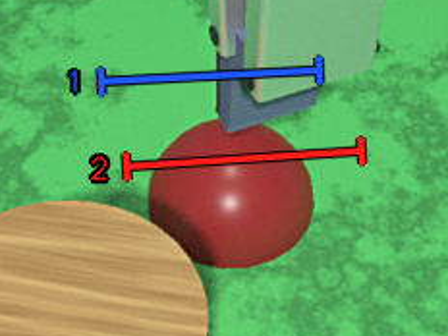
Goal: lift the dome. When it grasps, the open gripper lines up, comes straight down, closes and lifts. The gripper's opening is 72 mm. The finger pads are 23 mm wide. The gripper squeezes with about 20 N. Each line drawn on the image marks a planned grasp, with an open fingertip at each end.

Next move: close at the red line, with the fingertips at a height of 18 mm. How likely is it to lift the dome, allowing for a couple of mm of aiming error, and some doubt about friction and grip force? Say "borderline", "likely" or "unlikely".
unlikely
